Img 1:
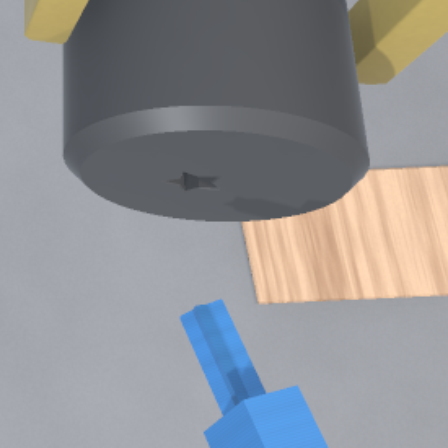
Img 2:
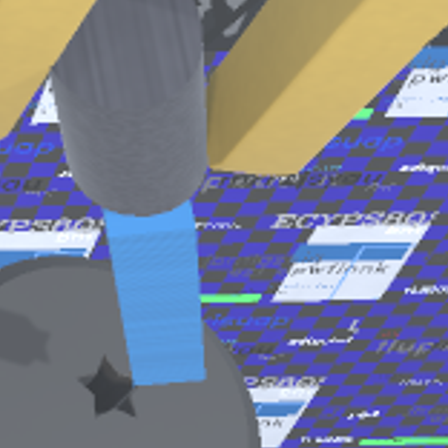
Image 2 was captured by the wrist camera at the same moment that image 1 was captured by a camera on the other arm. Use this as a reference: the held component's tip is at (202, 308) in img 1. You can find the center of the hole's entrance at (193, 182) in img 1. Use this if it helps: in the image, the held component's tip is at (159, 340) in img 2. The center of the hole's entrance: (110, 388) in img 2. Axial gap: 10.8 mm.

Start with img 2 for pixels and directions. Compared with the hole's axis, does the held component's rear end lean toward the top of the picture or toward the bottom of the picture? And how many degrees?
4.4° down

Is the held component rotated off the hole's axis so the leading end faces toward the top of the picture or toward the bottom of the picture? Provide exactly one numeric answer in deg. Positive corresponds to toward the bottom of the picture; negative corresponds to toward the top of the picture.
-4.4

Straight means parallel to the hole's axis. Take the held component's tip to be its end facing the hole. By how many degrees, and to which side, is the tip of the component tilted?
21.4° to the right

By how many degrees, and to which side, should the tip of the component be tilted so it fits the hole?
21.4° to the left

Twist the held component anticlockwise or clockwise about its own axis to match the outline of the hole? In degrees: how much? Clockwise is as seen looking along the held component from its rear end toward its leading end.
0.1° clockwise
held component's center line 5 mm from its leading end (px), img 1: (230, 370)
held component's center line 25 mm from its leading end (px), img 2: (146, 233)
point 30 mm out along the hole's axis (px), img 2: (258, 229)
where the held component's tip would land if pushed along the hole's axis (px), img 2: (111, 391)
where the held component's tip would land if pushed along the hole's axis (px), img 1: (194, 182)
